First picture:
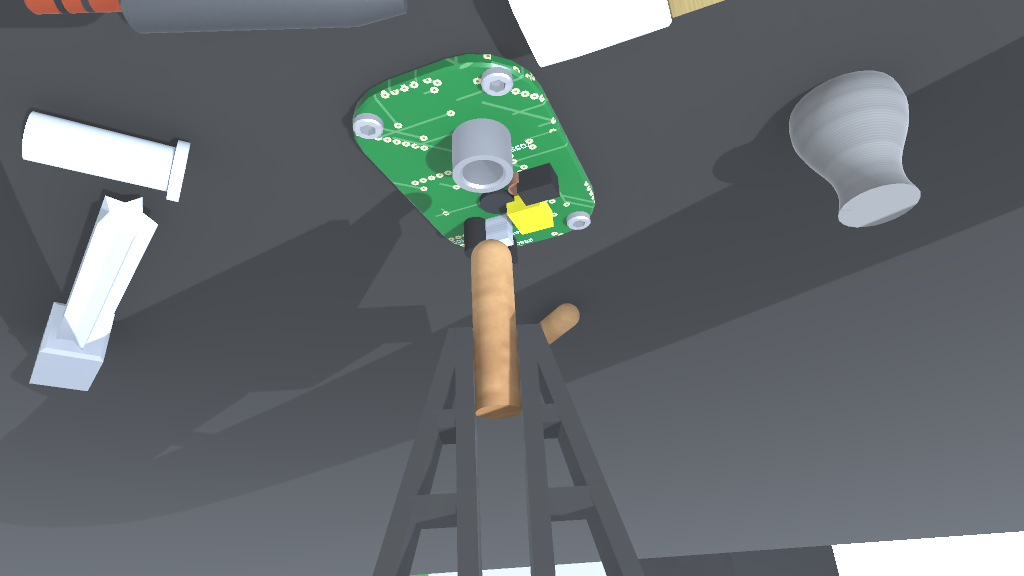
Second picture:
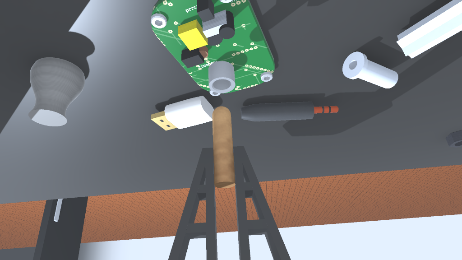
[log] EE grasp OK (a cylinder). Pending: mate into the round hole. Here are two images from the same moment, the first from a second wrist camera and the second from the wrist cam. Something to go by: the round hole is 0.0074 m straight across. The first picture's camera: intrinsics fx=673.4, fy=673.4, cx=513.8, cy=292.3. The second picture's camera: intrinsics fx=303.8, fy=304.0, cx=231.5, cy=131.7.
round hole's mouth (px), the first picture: (482,174)
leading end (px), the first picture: (490,242)
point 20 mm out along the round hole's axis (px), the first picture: (487,271)
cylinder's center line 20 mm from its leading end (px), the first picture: (495,347)
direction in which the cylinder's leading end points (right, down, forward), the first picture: [-0.06, -0.88, 0.46]
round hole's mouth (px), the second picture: (222,85)
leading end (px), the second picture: (221,107)
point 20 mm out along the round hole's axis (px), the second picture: (224,128)
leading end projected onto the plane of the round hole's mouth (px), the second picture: (219,81)
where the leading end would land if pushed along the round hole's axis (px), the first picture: (487,184)

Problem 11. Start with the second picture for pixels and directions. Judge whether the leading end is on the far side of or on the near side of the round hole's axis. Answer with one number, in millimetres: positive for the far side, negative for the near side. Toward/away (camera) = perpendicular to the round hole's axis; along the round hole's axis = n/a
-2.9

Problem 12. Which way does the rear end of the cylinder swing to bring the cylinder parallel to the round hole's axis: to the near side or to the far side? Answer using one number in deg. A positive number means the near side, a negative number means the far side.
0

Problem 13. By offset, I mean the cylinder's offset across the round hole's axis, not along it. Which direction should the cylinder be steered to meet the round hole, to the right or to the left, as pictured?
It should be steered to the right.

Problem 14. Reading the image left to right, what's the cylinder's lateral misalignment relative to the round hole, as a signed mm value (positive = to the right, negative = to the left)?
-0.8 mm
